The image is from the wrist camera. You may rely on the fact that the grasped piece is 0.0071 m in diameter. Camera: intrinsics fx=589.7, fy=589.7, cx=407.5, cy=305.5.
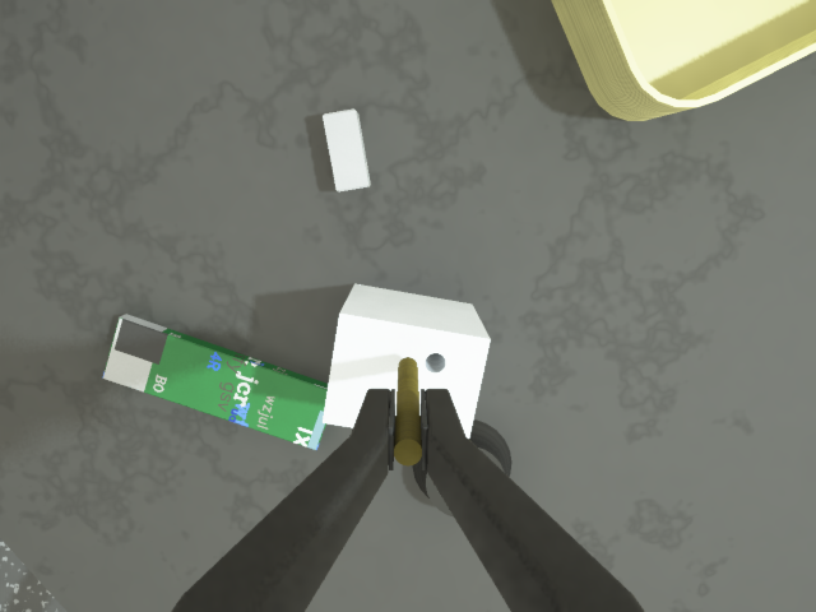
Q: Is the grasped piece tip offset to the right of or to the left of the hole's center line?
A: left

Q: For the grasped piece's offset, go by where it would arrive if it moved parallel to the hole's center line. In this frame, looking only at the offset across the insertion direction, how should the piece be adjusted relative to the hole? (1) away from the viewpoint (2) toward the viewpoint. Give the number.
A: 1

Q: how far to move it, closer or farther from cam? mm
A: farther, 1.8 mm
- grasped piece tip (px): (408,366)
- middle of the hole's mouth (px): (435,363)
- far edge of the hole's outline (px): (436,372)
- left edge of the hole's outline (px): (425,363)
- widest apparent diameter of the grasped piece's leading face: 20 px
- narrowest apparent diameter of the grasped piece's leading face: 19 px
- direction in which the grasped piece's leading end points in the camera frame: [0.00, -0.21, 0.98]
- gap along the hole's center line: 7.2 mm
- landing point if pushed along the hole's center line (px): (408,360)
